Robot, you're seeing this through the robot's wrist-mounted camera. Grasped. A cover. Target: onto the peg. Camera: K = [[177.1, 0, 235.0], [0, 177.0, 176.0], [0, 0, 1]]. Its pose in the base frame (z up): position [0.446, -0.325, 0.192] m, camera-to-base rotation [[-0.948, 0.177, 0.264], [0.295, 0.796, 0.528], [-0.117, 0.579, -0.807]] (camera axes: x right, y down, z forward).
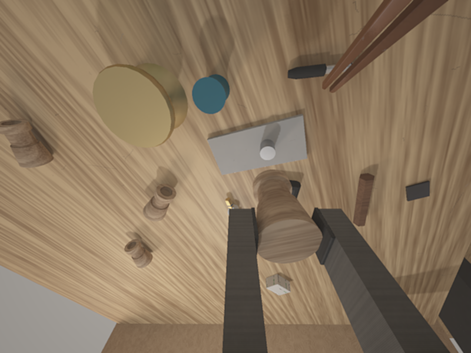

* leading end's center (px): [270, 185]
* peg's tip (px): [267, 153]
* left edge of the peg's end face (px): [260, 154]
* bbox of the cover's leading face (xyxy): [252, 169, 288, 199]
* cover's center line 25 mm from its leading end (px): [277, 206]
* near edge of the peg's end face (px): [267, 146]
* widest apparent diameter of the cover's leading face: 37 px
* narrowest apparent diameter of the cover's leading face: 30 px
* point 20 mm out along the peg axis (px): [268, 163]
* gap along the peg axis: 59.8 mm
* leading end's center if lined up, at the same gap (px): [270, 189]
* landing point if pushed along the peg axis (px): [268, 149]

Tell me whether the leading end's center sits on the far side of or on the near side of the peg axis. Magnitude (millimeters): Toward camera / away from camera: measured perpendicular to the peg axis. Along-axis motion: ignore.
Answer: 4.7 mm to the near side

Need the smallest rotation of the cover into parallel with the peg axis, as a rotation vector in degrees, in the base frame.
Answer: [-2, 8, 0]

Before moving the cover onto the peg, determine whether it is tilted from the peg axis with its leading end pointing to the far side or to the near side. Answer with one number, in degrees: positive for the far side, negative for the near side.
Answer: 3

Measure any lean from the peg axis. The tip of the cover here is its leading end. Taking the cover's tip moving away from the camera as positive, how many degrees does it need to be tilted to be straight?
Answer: -3°

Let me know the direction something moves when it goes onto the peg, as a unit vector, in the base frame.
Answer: [0.00, 0.00, -1.00]

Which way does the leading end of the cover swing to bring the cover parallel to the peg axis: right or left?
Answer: right

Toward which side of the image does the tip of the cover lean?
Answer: Left

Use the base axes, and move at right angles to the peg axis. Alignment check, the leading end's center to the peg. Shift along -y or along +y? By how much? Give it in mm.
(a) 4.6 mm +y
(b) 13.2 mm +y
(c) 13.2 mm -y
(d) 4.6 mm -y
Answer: a

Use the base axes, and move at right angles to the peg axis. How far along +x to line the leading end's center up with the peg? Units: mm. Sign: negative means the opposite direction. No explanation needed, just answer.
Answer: 1.3

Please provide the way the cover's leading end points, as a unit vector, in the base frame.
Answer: [0.13, 0.04, -0.99]

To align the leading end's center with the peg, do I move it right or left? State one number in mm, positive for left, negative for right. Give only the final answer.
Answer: 0.6

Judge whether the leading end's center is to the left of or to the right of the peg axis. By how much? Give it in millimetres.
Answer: 0.6 mm right
